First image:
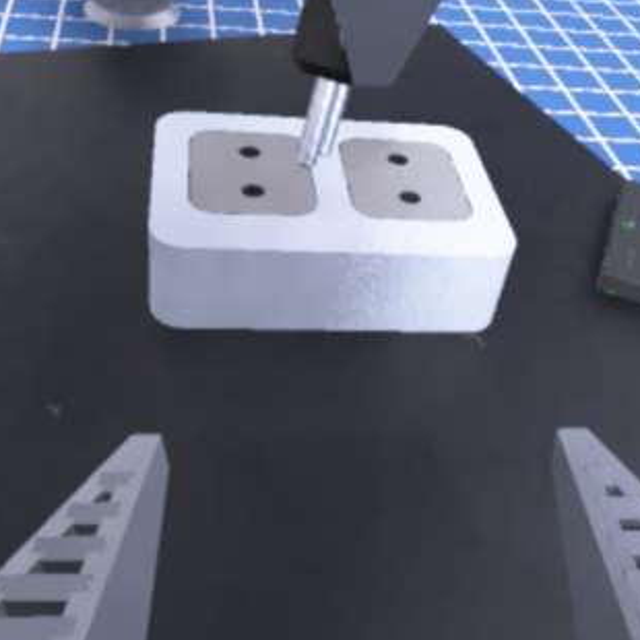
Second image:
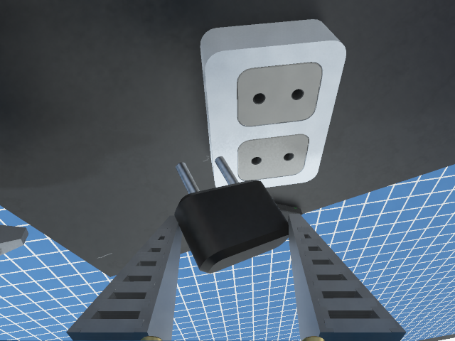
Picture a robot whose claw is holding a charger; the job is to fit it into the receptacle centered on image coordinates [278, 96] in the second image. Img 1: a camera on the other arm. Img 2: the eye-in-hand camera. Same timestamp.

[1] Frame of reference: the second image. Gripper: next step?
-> Tilt the charger's rear end 16° left and 17° towards the camera, pivoting on its tip. Twist it 20° counterclockwise, as seen from its rear end. Move the charger 42.3 mm right. Then guide it straight in.
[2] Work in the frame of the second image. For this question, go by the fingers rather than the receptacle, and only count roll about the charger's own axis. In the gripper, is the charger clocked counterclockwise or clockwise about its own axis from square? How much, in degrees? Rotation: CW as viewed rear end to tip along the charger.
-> clockwise, 25°
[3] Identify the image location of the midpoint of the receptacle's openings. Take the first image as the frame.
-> (251, 170)
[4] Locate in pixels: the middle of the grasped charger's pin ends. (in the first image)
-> (312, 159)
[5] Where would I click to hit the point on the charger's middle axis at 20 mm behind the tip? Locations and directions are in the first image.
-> (340, 63)
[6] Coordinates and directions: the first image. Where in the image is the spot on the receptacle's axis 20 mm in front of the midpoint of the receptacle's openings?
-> (256, 101)
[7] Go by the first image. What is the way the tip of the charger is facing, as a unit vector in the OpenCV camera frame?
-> [-0.29, 0.90, 0.32]
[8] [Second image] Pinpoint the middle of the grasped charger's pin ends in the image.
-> (200, 161)
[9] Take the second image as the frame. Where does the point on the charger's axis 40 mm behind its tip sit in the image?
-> (245, 242)
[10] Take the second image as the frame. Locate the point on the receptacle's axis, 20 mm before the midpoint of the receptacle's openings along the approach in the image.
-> (290, 121)
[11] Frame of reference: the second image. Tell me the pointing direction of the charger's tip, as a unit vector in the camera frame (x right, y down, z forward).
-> [-0.46, -0.76, 0.47]
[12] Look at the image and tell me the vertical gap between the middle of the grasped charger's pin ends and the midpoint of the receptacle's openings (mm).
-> 29.2 mm
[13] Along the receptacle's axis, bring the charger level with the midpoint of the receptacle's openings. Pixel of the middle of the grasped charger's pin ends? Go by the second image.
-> (195, 121)
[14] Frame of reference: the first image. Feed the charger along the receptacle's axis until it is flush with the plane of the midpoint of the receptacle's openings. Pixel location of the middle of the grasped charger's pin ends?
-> (298, 269)
